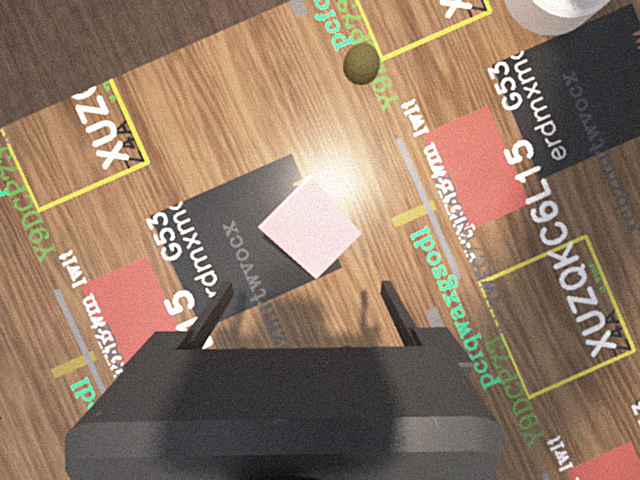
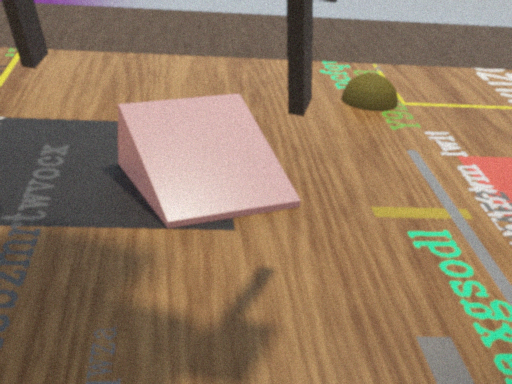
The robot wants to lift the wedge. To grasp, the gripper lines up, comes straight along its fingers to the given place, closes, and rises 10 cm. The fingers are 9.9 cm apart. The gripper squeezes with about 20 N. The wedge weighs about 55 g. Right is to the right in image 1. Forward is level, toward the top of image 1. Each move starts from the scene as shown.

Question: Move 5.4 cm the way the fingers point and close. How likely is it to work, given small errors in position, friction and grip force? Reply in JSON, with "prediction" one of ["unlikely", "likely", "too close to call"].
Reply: {"prediction": "unlikely"}

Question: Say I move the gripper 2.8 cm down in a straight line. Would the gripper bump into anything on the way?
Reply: No.

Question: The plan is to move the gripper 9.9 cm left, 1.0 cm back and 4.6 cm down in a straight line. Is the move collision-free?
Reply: Yes
